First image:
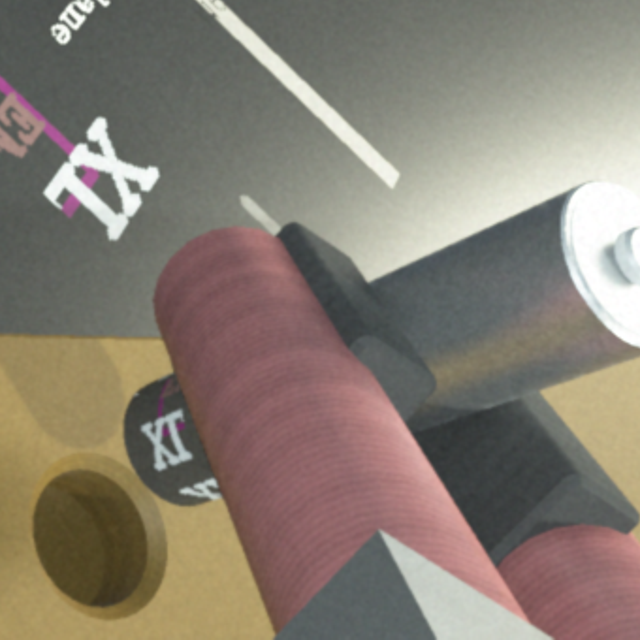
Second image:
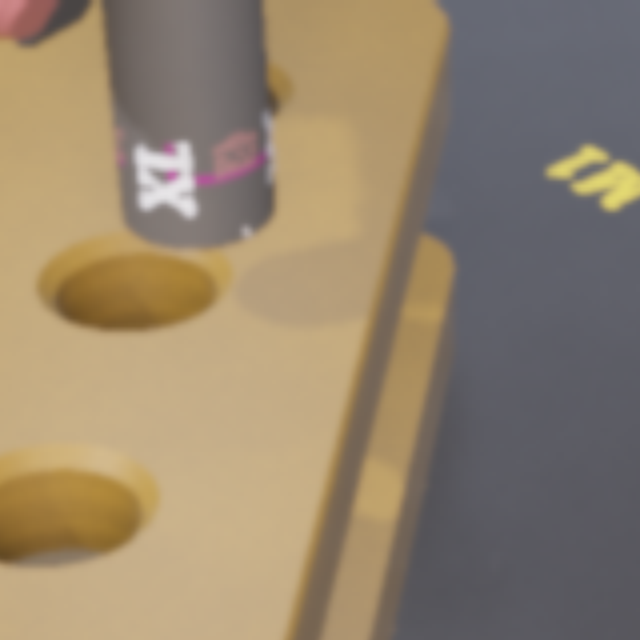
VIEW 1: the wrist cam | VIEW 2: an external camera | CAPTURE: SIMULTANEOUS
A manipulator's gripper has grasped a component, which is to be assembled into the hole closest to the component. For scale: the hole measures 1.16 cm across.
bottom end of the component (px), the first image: [173, 443]
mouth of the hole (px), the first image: [99, 534]
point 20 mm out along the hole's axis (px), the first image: [255, 481]
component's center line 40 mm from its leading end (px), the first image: [576, 283]
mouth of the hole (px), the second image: [134, 279]
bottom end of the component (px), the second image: [199, 214]
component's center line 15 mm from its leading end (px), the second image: [182, 5]
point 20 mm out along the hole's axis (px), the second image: [108, 11]
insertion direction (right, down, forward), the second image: [0.03, 0.73, 0.68]
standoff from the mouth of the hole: 7.4 mm
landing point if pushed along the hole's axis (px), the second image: [207, 310]
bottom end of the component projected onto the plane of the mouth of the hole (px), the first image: [121, 464]
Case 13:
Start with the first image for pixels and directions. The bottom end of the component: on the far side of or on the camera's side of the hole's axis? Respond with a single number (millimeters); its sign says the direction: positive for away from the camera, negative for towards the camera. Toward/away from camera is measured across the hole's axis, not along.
4.9
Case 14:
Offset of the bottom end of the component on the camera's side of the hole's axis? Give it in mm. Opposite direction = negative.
-4.9
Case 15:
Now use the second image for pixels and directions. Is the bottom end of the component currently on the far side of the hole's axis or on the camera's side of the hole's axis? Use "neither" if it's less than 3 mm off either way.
camera's side
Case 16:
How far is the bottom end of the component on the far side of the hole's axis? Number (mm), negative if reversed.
-4.8
